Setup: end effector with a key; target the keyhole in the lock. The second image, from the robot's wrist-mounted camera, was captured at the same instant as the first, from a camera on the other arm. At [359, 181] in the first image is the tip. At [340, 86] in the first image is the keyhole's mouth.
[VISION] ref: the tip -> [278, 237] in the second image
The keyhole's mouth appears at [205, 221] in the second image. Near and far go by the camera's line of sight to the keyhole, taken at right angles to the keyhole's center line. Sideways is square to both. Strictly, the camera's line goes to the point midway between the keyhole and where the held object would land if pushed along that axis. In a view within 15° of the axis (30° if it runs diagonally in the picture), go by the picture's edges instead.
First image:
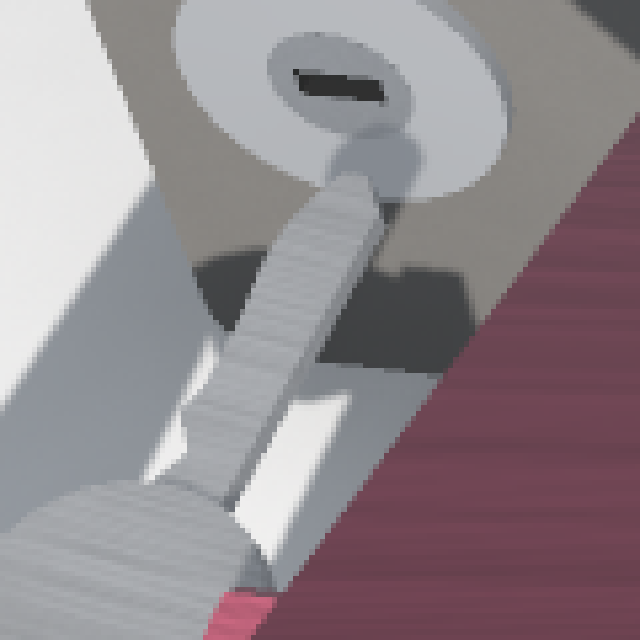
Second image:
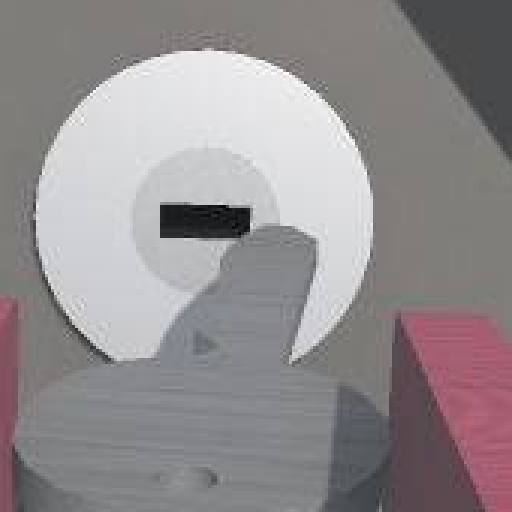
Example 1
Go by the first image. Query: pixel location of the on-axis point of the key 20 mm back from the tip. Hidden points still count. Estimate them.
[247, 384]
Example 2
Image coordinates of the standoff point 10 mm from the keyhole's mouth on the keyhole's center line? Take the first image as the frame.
[297, 169]
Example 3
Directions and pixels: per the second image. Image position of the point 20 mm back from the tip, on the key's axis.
[246, 326]
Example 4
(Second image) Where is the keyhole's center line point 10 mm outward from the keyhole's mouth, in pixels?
[204, 239]
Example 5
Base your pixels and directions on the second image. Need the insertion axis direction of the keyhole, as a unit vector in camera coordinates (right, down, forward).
[-0.04, -0.25, 0.97]
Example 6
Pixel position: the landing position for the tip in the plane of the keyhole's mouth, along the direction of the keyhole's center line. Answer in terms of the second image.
[274, 218]
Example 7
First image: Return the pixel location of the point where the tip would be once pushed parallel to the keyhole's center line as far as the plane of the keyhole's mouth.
[405, 89]
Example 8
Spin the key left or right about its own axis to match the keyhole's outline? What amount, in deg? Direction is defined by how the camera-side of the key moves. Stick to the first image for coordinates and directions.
0 degrees
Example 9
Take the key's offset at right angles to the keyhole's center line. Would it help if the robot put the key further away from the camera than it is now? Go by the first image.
Yes
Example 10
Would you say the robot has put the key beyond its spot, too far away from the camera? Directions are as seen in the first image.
No
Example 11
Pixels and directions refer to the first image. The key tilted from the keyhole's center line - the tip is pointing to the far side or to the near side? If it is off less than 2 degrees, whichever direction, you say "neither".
near side
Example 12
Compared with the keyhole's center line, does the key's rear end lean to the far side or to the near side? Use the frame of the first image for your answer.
far side
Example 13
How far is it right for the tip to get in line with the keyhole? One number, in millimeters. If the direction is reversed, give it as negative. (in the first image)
-5
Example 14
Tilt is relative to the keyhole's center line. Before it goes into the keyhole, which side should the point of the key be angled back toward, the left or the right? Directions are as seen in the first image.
It should be angled back toward the left.
